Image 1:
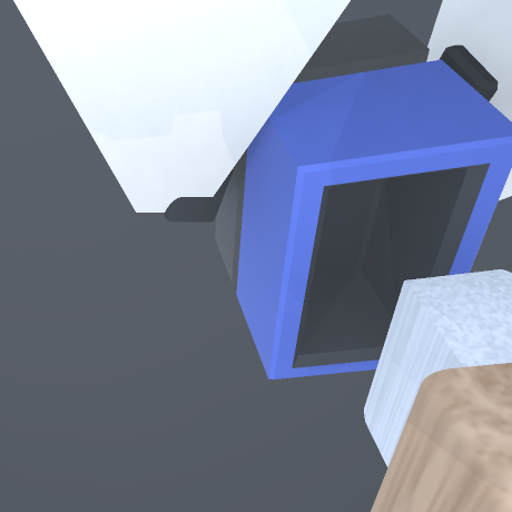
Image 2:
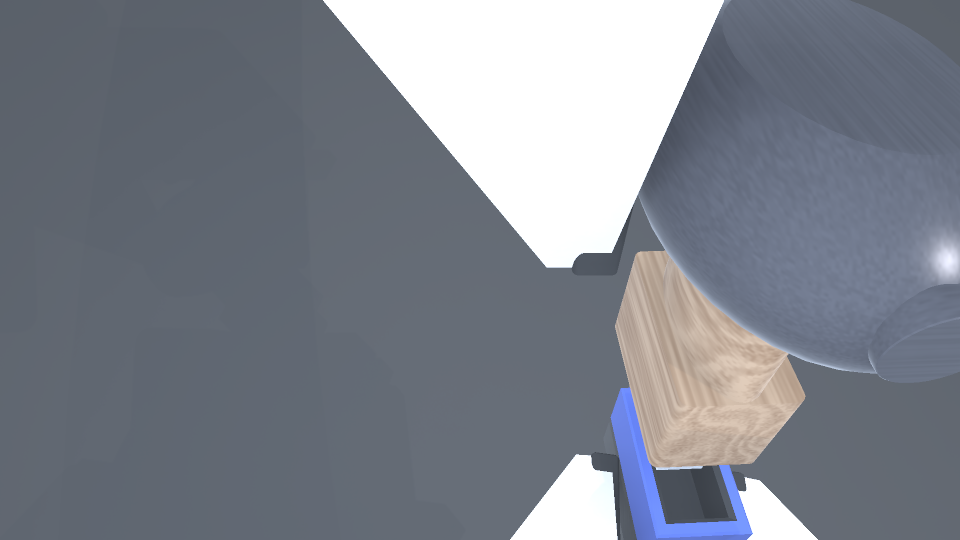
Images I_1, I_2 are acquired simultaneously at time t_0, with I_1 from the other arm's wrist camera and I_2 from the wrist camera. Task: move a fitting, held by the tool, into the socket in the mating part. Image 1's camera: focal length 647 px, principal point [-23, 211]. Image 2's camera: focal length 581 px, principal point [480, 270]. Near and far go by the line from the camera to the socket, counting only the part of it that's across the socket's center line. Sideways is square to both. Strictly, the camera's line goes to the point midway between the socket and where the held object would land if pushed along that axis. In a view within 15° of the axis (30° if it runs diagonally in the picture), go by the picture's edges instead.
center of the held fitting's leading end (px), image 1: [425, 347]
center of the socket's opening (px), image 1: [376, 280]
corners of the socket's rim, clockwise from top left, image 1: [334, 193], [474, 173], [410, 351], [302, 362]
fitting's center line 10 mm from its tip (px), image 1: [491, 452]
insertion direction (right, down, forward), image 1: [0.02, -0.65, 0.76]
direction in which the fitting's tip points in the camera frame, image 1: [0.02, -0.65, 0.76]
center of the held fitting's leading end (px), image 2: [663, 418]
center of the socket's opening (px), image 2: [681, 453]
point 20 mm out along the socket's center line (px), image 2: [715, 396]
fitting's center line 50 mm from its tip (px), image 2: [764, 211]
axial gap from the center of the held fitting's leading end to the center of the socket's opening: 4 mm
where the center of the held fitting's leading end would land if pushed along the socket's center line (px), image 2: [657, 429]
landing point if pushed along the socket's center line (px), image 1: [402, 311]
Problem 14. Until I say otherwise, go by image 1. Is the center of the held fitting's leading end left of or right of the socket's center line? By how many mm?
0 mm
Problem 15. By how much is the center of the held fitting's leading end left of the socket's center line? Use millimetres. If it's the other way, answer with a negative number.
0
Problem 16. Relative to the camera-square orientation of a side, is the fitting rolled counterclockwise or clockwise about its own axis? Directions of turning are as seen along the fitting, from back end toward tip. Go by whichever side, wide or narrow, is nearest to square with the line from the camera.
clockwise
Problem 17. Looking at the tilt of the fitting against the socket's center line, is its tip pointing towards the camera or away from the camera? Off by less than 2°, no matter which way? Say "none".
none
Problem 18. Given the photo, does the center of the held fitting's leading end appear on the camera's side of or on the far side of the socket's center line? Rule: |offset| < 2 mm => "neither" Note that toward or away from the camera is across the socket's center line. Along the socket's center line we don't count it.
far side
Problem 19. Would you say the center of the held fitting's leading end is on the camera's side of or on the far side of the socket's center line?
far side
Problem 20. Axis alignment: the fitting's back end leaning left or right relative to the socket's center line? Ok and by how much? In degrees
0°
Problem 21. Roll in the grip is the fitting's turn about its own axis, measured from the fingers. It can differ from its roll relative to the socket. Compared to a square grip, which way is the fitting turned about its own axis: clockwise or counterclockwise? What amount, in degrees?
counterclockwise, 2°
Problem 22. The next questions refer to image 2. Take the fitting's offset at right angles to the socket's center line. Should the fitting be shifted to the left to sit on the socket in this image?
No
